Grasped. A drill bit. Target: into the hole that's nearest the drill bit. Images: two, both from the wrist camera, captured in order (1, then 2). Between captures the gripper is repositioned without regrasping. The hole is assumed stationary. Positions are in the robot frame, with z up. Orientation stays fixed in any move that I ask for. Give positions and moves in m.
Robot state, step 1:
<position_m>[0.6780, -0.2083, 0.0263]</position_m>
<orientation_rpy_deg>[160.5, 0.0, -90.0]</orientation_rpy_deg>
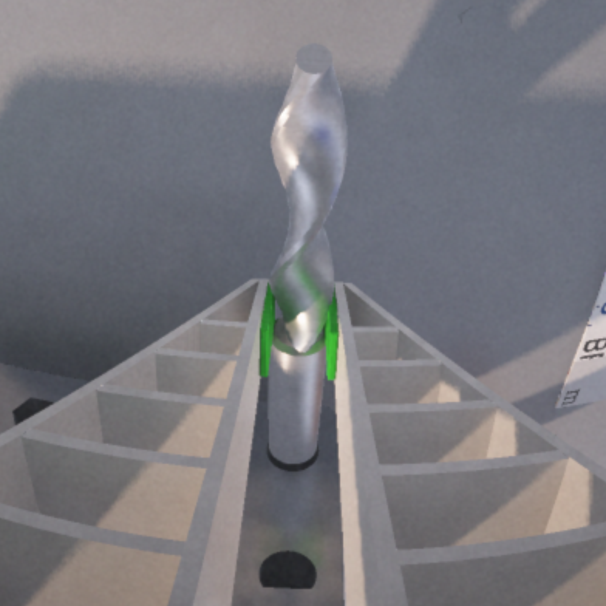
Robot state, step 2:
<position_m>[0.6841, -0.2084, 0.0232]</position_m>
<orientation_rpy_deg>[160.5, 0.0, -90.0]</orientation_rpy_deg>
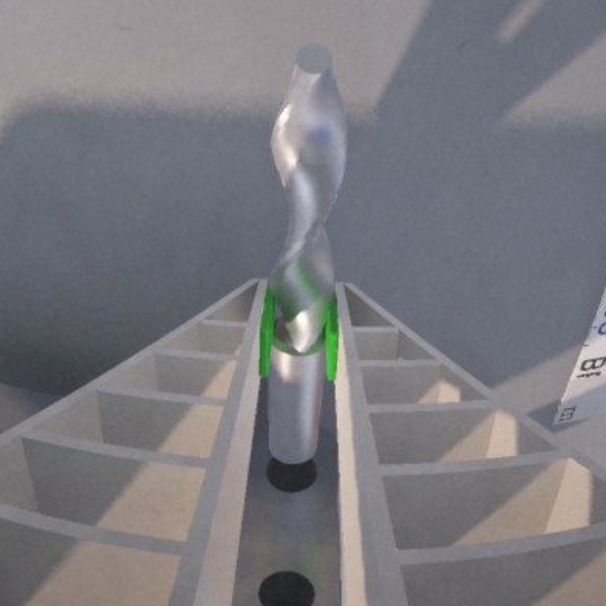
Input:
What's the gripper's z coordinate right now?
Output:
0.0232 m
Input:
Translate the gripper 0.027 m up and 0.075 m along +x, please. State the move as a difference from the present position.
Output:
[0.0750, 0.0000, 0.0270]
